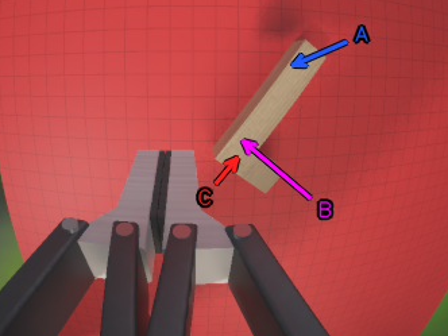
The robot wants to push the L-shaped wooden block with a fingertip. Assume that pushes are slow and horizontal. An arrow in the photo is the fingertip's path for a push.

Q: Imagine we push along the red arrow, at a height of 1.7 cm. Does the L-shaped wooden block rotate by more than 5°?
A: No
